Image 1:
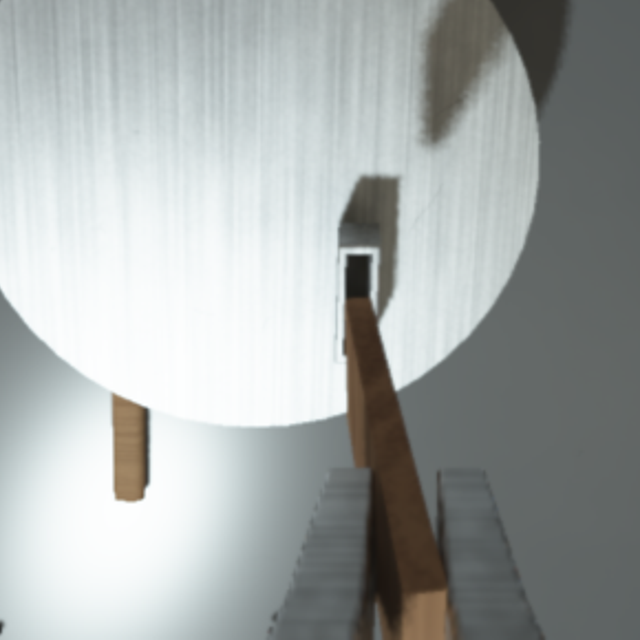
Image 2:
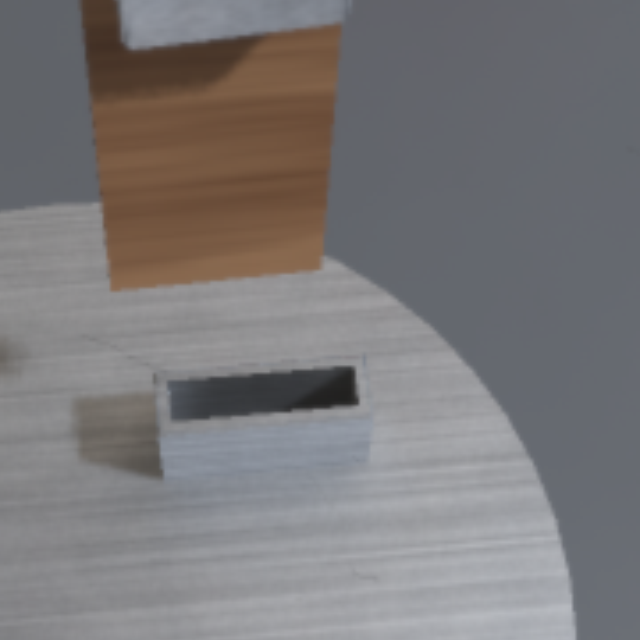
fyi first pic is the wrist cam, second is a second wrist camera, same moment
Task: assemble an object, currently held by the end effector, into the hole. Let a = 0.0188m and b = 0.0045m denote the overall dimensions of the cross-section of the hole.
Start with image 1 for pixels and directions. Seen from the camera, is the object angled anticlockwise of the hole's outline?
Yes
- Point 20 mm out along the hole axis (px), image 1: (357, 367)
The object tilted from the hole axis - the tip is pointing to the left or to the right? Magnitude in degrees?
Left, 6.0°
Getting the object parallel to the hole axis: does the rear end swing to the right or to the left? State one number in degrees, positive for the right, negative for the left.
-6.0
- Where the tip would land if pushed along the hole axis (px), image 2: (221, 397)
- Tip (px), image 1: (358, 355)
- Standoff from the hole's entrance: 24.2 mm
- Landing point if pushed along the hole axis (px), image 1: (357, 283)
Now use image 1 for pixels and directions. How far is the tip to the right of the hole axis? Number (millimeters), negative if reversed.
0.1
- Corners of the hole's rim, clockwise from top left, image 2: (166, 381), (354, 365), (359, 405), (170, 422)
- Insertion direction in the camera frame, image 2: [-0.01, 0.36, 0.93]
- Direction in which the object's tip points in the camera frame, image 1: [-0.16, -0.26, 0.95]
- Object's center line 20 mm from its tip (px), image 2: (212, 94)
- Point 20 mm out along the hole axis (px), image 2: (262, 286)
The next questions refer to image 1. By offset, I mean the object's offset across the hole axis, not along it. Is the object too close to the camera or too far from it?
Too close
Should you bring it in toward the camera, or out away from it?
Out away from it
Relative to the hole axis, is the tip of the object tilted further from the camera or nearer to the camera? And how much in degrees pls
Nearer, 2.0°
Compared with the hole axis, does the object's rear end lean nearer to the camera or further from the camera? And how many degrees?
Further, 2.0°
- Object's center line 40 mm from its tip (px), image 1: (403, 577)
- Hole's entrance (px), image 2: (263, 393)
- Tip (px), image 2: (214, 265)
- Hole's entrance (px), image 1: (357, 305)
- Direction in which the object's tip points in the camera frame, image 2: [-0.03, 0.45, 0.89]
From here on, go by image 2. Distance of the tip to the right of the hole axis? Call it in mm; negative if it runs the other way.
-4.1
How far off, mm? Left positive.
4.1 mm
